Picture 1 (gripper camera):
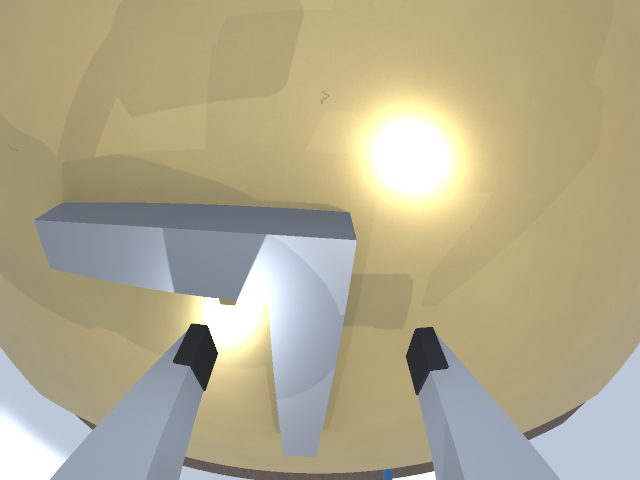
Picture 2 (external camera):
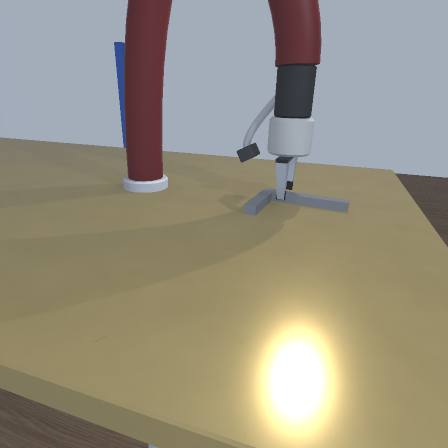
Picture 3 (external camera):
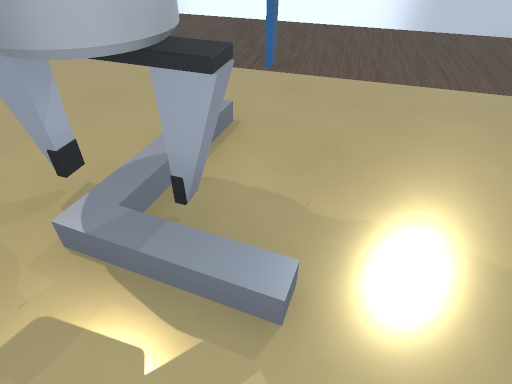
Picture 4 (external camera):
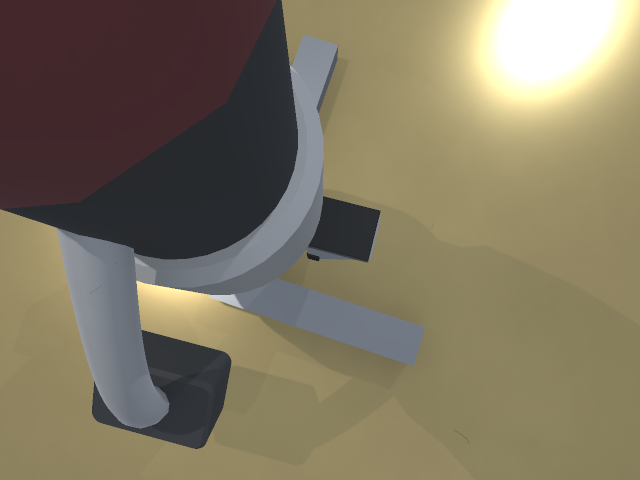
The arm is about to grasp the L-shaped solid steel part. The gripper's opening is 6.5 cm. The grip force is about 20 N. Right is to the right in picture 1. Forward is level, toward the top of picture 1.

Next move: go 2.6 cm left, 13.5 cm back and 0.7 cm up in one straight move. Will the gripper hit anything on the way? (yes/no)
no
